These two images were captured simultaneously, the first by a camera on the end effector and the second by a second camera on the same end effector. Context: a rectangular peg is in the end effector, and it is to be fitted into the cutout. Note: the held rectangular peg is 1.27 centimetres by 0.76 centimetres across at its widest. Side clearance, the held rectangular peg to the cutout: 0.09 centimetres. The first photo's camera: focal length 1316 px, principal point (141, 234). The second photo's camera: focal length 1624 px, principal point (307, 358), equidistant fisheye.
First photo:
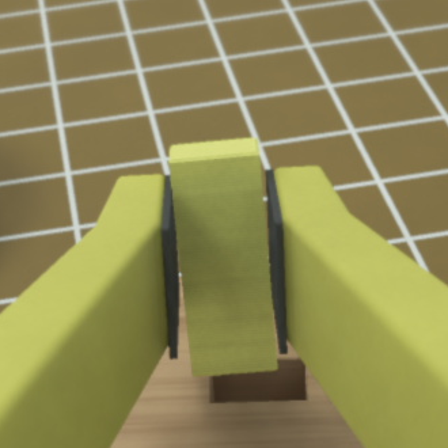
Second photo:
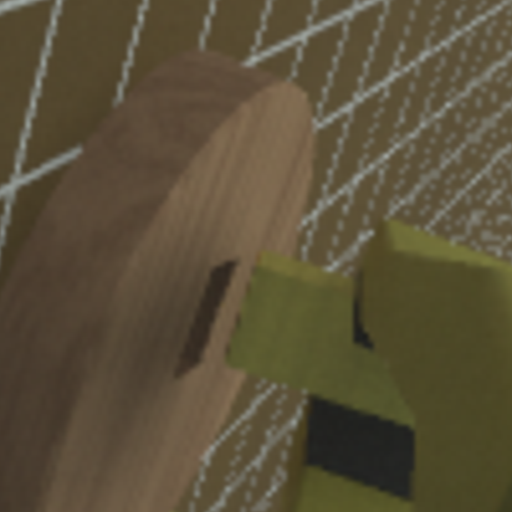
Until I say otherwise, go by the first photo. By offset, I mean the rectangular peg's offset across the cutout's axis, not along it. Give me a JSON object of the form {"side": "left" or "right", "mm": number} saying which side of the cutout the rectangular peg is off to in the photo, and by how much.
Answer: {"side": "left", "mm": 3.4}

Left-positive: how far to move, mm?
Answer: -3.4 mm

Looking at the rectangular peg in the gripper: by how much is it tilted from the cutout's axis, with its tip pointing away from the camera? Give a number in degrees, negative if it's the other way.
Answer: -15

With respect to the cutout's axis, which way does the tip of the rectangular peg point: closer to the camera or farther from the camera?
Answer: Closer

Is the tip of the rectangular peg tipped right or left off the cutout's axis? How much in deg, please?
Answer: 1° right

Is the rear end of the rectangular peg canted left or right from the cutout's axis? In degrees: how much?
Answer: 1° left
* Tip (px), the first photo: (234, 363)
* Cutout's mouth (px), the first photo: (258, 379)
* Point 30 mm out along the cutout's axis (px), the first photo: (248, 218)
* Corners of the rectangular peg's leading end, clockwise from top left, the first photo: (195, 357), (273, 350), (275, 370), (195, 377)
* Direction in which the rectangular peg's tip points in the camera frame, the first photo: [0.11, 0.93, 0.35]
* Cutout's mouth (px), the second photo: (205, 319)
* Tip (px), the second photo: (241, 305)
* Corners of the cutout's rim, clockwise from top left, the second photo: (212, 269), (239, 258), (199, 365), (171, 381)
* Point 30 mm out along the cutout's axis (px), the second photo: (434, 423)
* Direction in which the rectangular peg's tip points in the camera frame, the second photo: [-0.95, -0.32, -0.05]
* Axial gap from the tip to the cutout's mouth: 3.6 mm
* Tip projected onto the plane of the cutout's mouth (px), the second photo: (214, 293)
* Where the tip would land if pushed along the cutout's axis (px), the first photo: (235, 381)

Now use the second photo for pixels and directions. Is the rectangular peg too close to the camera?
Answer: Yes.

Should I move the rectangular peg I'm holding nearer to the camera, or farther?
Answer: I should move it farther.
